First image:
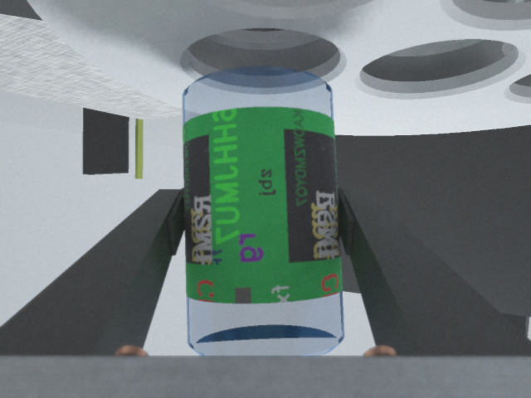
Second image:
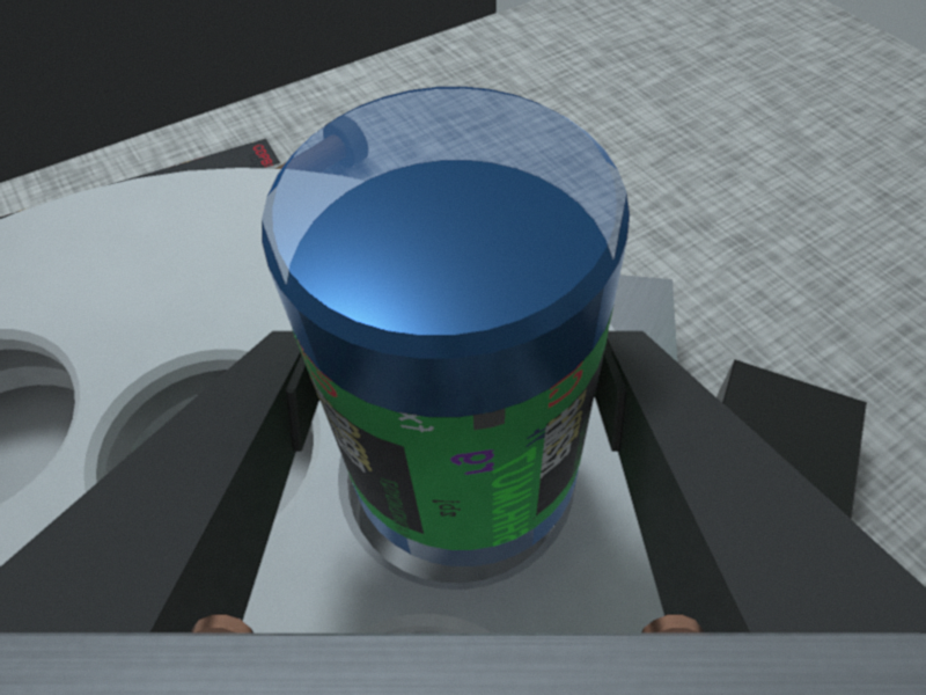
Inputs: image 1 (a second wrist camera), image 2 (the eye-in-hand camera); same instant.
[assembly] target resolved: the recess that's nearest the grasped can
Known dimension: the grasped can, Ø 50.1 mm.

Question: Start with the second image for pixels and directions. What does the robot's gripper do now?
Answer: Tilt the grasped can's rear end 2 degrees right, pivoting on its leading end. Shift the grasped can 2.0 mm left and 1.7 mm farther from the camera. Then slide it straight in.
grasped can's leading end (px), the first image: (257, 92)
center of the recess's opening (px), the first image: (263, 67)
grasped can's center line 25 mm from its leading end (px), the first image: (259, 166)
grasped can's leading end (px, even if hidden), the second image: (465, 459)
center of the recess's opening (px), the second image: (456, 470)
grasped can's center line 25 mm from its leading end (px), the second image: (460, 404)
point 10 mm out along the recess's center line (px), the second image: (456, 451)
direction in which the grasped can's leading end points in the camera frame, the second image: [0.04, 0.56, 0.83]
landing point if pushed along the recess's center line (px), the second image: (465, 476)
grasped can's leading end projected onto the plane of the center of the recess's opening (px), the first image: (257, 65)
